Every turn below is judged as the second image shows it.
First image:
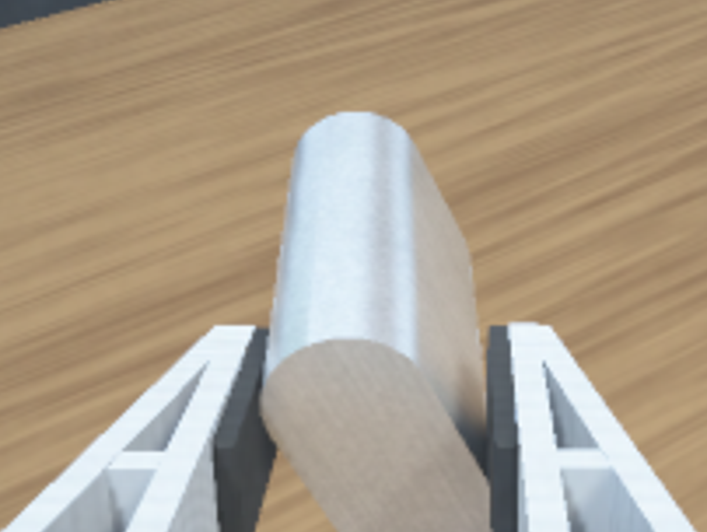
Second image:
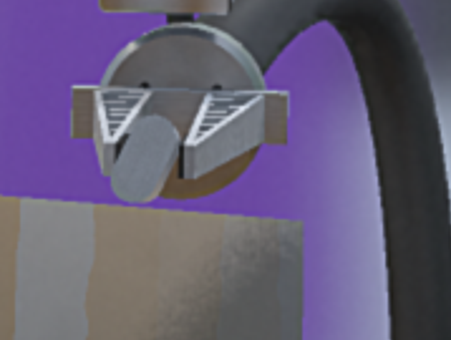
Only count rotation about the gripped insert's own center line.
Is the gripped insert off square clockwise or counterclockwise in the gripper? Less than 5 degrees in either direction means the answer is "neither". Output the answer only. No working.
clockwise
